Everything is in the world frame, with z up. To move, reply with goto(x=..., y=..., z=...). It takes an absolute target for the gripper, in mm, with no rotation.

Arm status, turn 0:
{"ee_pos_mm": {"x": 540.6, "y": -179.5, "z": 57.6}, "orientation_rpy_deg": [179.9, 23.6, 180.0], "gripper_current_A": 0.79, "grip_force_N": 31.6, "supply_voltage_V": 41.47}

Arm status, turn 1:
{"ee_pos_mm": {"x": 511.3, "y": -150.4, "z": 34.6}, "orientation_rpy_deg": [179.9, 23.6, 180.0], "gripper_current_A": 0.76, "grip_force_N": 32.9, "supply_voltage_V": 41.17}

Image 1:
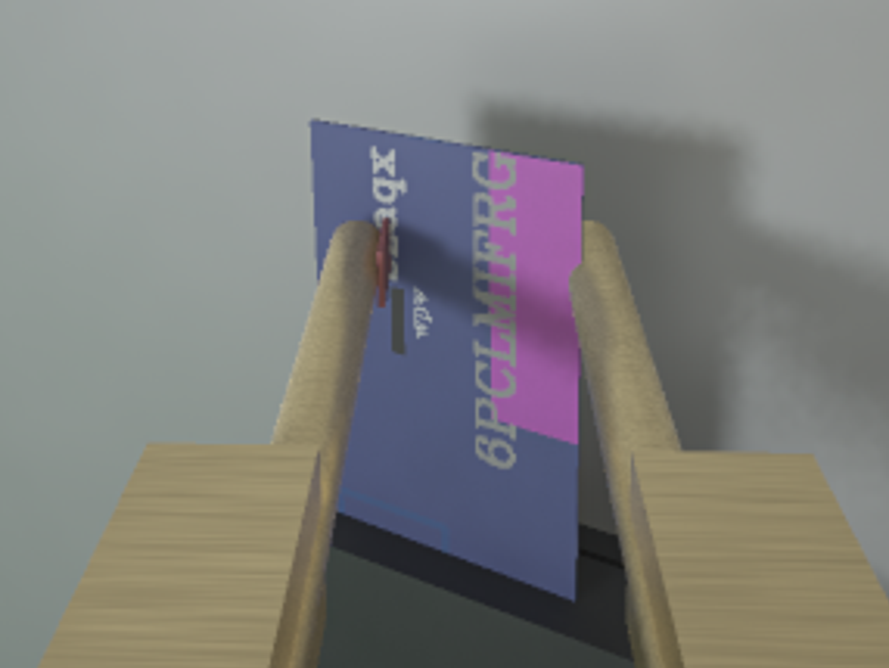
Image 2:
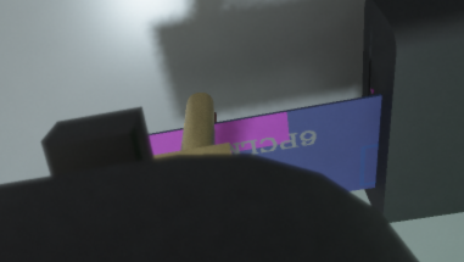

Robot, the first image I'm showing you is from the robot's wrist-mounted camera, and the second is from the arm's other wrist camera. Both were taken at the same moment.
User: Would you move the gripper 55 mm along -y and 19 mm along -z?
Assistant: goto(x=511.3, y=-205.4, z=15.6)

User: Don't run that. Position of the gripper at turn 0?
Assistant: {"x": 540.6, "y": -179.5, "z": 57.6}
